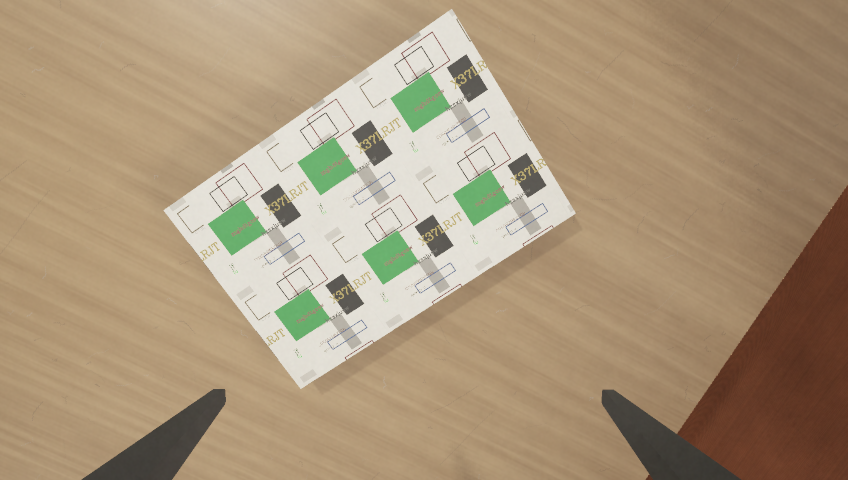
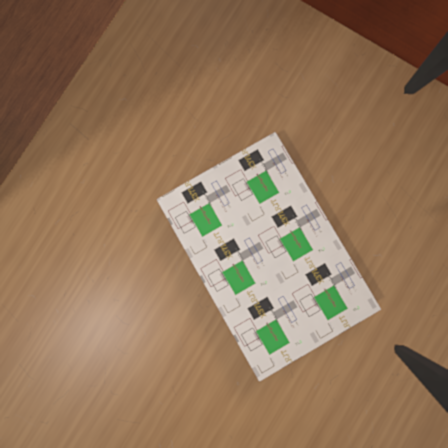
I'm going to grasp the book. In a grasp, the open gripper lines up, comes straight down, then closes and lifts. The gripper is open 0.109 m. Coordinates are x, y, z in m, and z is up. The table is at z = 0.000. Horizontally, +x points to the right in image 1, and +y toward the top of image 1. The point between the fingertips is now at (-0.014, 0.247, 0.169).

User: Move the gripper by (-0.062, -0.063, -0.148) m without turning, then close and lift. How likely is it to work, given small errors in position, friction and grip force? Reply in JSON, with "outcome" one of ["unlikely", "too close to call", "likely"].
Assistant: {"outcome": "unlikely"}

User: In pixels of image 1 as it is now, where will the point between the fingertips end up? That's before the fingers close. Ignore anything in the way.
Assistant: (315, 372)

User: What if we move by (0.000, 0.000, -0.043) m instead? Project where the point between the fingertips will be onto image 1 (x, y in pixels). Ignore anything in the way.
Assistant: (415, 337)

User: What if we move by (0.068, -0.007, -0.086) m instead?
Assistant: (561, 317)
